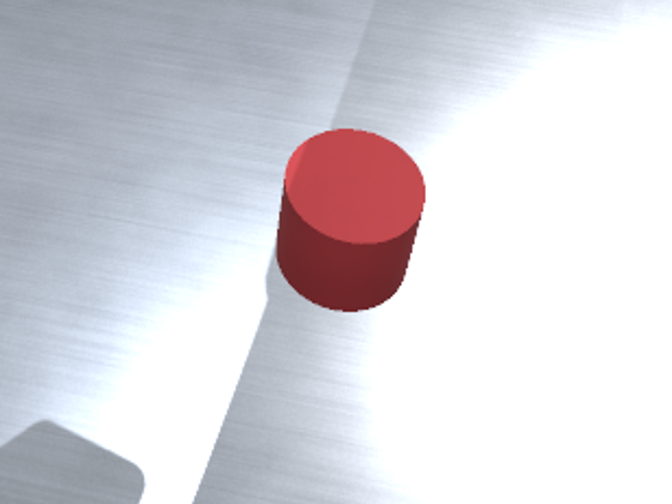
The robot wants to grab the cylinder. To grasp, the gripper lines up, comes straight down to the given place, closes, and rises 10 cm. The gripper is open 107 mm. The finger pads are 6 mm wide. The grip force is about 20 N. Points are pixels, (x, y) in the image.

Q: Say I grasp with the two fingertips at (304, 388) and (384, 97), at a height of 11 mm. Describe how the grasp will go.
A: It's held firmly, and lifts cleanly.
